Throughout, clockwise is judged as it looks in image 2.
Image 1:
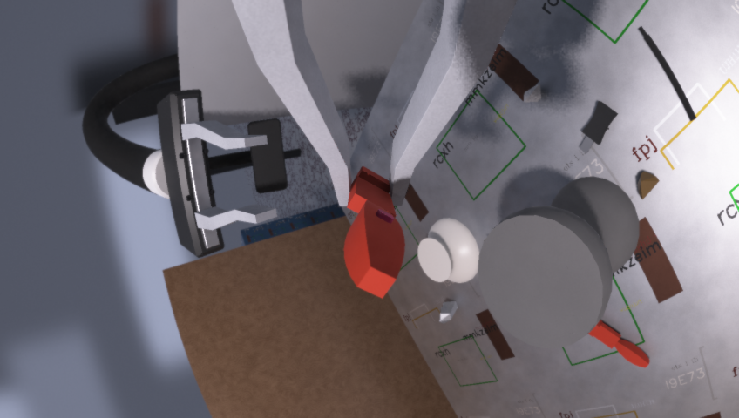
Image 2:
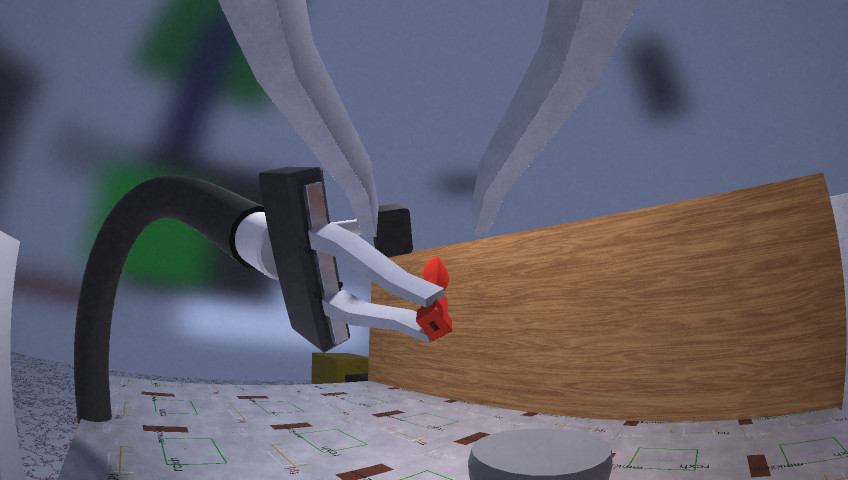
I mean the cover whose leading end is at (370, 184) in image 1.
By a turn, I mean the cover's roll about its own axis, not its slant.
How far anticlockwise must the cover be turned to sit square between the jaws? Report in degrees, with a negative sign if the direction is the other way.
-30.1
